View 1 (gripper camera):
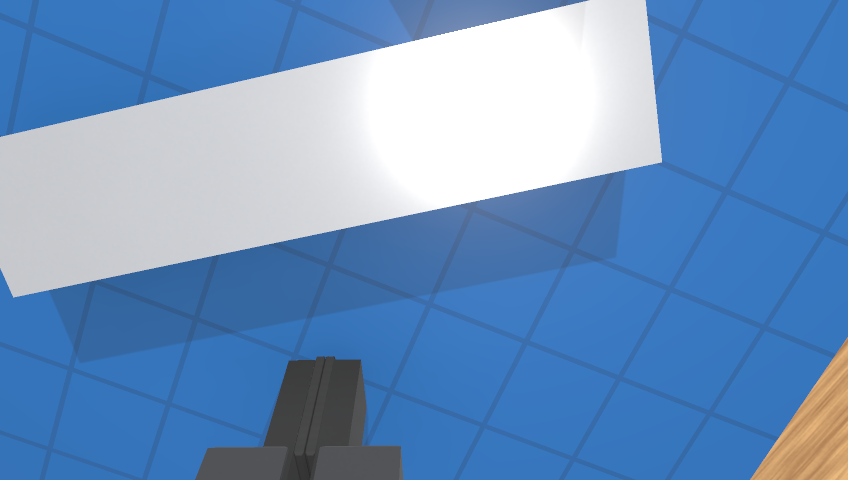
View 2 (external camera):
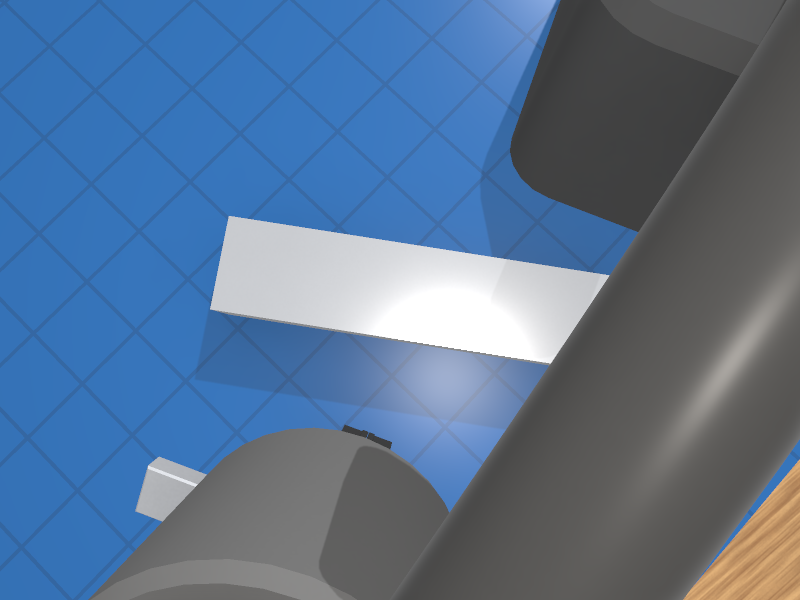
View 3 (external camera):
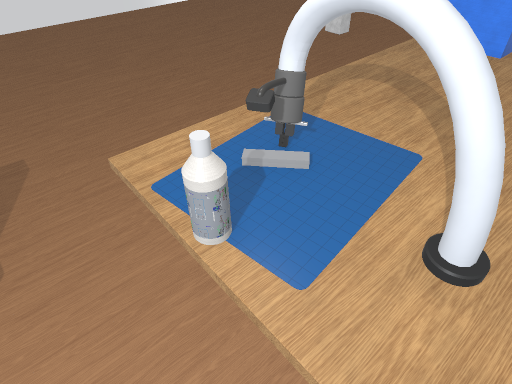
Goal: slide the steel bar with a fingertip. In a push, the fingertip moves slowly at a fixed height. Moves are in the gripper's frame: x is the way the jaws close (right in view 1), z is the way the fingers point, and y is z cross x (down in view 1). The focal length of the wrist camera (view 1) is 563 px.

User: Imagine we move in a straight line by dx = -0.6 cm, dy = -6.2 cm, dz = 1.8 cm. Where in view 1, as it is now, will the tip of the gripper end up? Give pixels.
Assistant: [283, 122]

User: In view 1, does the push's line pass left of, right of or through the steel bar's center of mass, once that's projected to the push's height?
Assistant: Left of it

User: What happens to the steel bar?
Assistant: It slides, and turns clockwise by about 15° (seen from above).
